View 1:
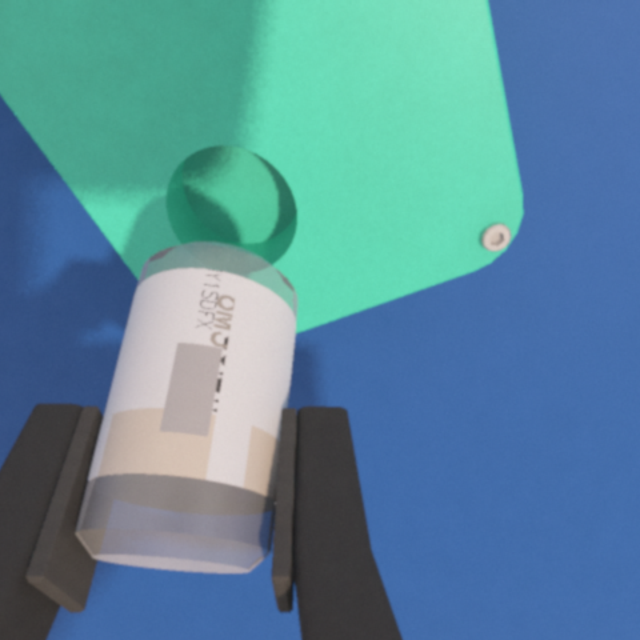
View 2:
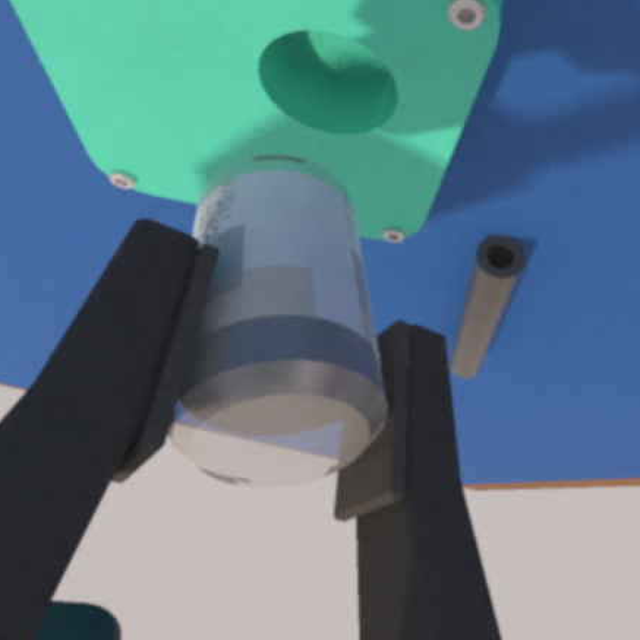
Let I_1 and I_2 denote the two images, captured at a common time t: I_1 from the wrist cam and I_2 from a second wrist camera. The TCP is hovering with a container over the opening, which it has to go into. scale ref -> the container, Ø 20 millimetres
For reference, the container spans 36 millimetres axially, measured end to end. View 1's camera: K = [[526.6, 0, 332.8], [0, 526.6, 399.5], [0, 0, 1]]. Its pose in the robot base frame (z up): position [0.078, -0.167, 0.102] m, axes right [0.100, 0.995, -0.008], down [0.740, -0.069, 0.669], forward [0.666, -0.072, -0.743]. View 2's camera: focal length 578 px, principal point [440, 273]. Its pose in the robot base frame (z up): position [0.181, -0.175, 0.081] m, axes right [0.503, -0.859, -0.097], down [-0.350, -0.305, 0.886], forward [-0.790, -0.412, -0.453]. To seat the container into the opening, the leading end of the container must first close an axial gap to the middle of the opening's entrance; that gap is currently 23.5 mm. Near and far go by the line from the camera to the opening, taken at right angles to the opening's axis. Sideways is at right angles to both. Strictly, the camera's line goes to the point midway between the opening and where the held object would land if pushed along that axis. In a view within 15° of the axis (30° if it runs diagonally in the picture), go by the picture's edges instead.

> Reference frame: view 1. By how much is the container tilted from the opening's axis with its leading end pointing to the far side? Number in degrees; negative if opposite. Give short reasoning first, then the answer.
If it were straight, the container would be seen about 32° from end-on
It's seen about 56° from end-on
Its tail end leans 56 - 32 = 24° to the far side, so its leading end points to the near side
So: -24

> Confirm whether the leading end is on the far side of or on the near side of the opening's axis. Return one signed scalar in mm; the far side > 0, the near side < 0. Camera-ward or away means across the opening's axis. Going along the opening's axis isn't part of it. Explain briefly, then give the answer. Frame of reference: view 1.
View 1: leading end at [223, 282], opening at [232, 214]
View 2: leading end at [278, 210], opening at [329, 87]
Let g be the gap along the axis, d the offset away from view 1's camera, and s the offset to the right in view 1
s ≈ 1.9 mm
In view 1 it looks 8.3 mm out along the axis: 0.42 g + 0.91 d - 0.02 s = 8.3
In view 2 it looks 17.4 mm out along the axis: 0.74 g - 0.51 d - 0.44 s = 17.4
Solving: g = 23.5 mm, d = -1.7 mm
So: -1.7

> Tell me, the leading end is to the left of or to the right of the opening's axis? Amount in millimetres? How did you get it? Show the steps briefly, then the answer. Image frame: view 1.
Leading end at [223, 282], opening at [232, 214]
Gap along the axis ≈ 23.5 mm
Pushed straight in, it lands at [246, 210]
Its miss has a component of 12.0 px right
Scale that way ≈ 6.33 px/mm
Offset = 12.0 / 6.33 = 1.9 mm
So: 1.9 mm right
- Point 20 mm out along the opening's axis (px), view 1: [210, 274]
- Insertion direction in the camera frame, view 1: [0.01, -0.67, 0.74]
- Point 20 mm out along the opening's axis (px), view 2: [302, 194]
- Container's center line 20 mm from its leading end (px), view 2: [280, 319]
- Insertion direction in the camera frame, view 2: [0.10, -0.89, 0.45]
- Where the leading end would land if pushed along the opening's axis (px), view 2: [312, 82]
